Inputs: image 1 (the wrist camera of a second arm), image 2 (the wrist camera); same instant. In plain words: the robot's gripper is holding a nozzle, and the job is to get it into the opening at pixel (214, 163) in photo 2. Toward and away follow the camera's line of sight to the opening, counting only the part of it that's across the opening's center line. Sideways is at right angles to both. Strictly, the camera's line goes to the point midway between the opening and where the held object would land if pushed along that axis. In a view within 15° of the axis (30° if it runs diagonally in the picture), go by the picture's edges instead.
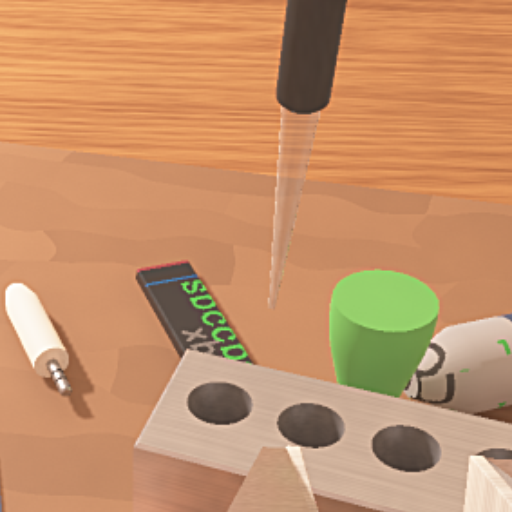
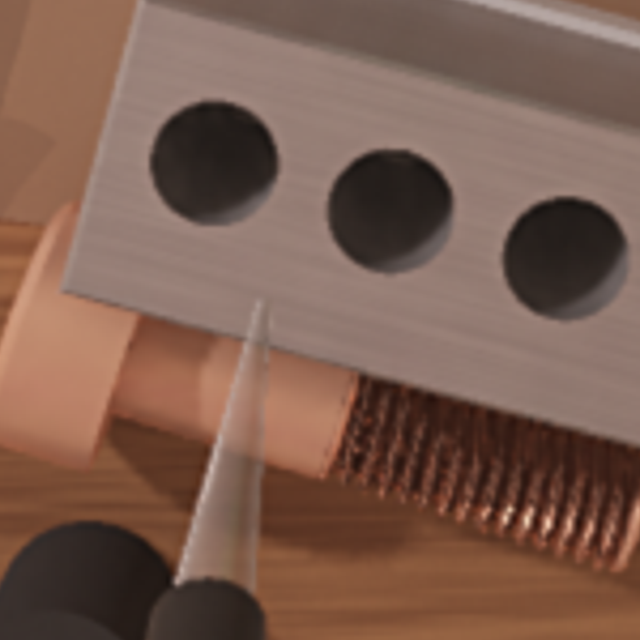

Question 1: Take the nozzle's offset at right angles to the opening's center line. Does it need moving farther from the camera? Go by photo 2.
No.

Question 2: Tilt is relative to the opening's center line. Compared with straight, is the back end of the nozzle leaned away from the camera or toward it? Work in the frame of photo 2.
Away from the camera

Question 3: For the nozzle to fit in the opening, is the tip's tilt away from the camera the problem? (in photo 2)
No

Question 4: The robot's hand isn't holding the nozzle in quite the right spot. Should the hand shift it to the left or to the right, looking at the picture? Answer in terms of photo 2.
It should shift it to the left.

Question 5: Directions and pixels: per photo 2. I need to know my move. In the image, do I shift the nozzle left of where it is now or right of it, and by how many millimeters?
Left of it, 9.5 mm

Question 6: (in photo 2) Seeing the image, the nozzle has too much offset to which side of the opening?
The right

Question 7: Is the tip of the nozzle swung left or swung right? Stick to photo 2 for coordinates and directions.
It's swung left.

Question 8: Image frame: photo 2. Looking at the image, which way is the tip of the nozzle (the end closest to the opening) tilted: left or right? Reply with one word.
left
